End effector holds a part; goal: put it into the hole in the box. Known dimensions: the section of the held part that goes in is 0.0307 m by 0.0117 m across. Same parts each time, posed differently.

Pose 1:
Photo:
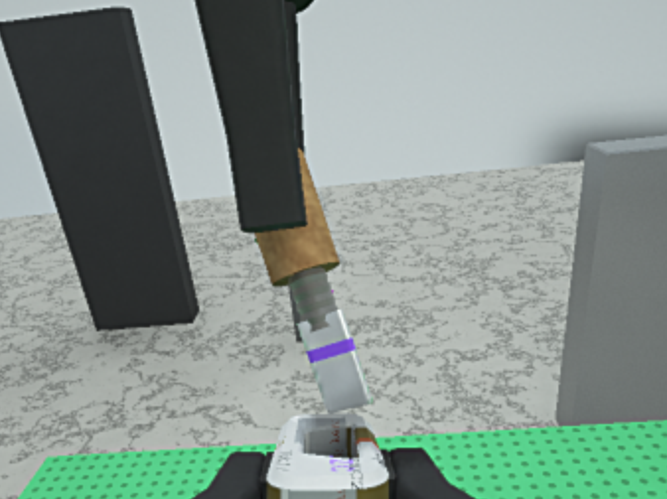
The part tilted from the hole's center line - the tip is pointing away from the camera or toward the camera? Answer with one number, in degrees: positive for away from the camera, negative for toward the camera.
-3
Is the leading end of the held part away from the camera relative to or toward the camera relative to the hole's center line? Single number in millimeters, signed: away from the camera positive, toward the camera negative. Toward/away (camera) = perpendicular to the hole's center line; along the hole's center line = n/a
+13.4
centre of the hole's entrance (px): (329,439)

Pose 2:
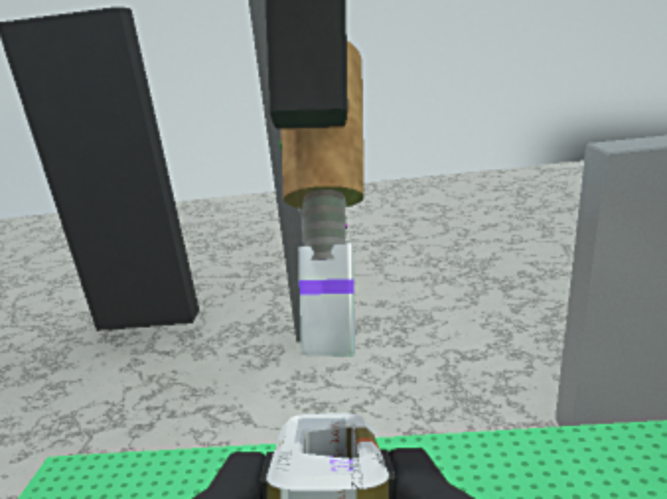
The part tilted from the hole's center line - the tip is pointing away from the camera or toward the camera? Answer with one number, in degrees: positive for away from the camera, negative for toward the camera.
0
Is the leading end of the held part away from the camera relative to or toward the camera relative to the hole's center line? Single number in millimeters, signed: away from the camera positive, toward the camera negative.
0.0
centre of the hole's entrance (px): (329,439)

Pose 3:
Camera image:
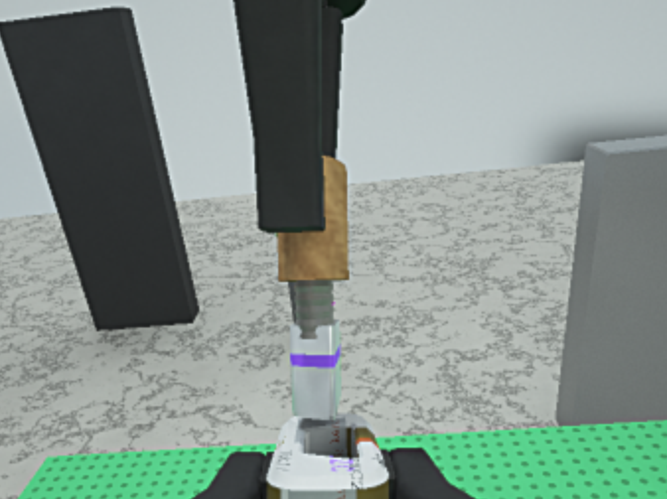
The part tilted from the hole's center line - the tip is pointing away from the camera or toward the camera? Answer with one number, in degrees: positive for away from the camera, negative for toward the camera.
0
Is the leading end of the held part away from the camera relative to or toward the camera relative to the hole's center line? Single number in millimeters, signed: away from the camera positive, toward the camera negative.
+19.5
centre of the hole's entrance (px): (329,439)
